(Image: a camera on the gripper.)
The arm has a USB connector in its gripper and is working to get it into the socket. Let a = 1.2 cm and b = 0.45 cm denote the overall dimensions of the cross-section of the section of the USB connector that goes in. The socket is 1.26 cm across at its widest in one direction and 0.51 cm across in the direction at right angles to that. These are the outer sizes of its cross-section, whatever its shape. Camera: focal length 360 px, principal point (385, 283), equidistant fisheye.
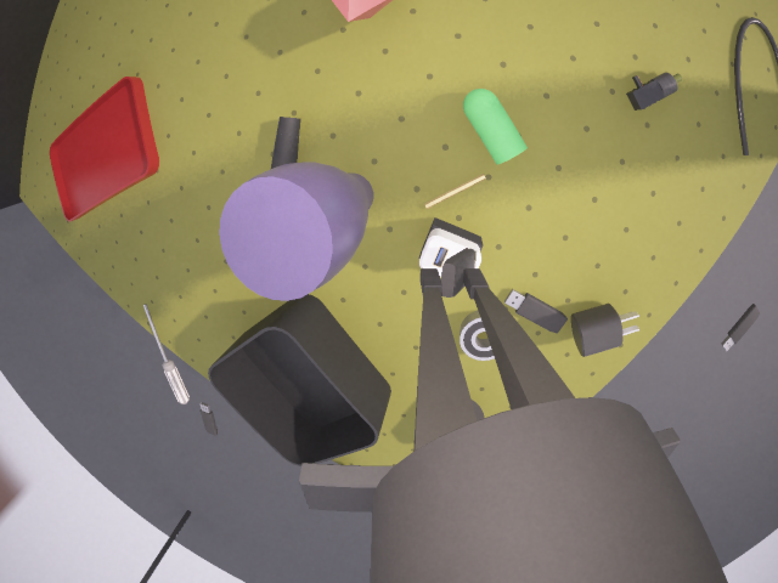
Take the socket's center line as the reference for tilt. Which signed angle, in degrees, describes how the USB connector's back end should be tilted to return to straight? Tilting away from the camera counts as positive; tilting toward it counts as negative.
+8°
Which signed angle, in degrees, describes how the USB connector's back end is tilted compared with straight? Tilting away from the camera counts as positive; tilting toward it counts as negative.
-8°
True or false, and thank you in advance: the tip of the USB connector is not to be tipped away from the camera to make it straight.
True
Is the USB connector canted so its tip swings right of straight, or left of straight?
Right
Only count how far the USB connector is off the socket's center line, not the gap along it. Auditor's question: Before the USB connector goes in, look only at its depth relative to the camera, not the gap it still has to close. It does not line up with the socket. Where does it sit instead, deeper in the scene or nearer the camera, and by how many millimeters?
Nearer the camera, 2.2 mm
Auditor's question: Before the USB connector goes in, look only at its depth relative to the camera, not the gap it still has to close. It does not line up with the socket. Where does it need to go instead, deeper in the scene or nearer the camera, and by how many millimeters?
Deeper in the scene, 2.2 mm
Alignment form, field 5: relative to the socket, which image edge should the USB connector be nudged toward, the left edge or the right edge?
Left edge
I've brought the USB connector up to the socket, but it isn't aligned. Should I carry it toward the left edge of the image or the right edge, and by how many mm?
The left edge, 19.4 mm
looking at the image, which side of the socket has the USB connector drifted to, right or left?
right
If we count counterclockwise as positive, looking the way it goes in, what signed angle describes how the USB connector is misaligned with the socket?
19°
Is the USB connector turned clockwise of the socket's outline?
No.
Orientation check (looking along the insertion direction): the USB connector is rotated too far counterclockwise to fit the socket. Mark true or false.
True
